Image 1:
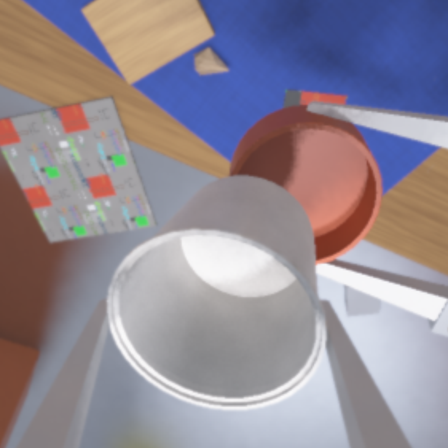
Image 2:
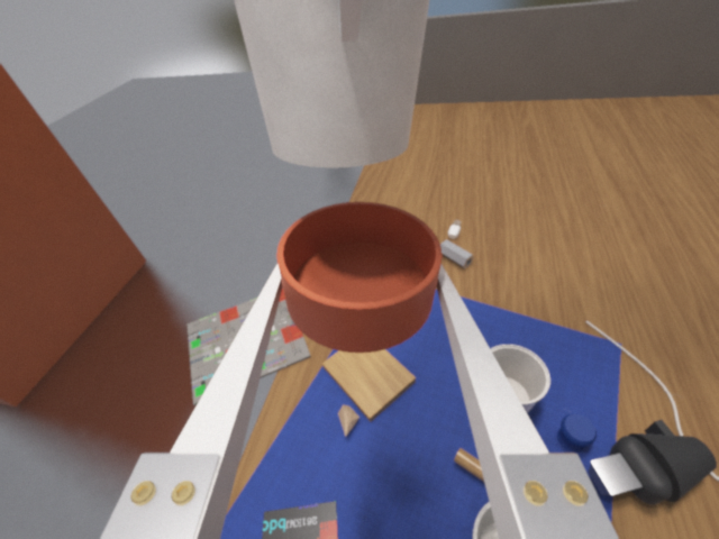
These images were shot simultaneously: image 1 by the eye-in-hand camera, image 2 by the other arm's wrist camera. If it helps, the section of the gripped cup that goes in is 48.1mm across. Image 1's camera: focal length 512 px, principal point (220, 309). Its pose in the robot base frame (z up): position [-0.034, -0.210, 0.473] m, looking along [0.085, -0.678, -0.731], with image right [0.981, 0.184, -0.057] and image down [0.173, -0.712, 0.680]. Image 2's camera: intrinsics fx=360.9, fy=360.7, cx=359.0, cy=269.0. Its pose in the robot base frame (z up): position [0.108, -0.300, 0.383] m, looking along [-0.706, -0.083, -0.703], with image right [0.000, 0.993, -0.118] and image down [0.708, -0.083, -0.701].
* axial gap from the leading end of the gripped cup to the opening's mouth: 29.6 mm
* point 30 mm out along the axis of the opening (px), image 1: (308, 237)
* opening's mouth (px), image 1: (303, 201)
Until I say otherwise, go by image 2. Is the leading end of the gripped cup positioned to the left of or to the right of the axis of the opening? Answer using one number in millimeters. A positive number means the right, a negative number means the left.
-6.1
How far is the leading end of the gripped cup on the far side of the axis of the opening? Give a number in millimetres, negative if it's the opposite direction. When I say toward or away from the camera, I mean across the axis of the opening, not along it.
21.4
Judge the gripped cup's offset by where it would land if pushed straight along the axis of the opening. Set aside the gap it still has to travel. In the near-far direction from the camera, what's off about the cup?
It's too far from the camera.
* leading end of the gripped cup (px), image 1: (244, 241)
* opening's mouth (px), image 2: (359, 245)
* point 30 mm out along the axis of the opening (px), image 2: (359, 172)
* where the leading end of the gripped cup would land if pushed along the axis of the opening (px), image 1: (246, 206)
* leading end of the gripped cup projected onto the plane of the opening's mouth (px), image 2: (343, 213)
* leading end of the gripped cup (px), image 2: (340, 144)
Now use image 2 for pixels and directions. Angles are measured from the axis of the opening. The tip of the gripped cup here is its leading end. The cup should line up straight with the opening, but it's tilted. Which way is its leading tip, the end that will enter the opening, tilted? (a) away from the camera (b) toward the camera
b
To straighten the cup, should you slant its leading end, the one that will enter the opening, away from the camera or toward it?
away
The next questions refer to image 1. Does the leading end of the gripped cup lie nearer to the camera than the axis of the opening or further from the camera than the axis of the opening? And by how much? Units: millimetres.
further, 0.2 mm
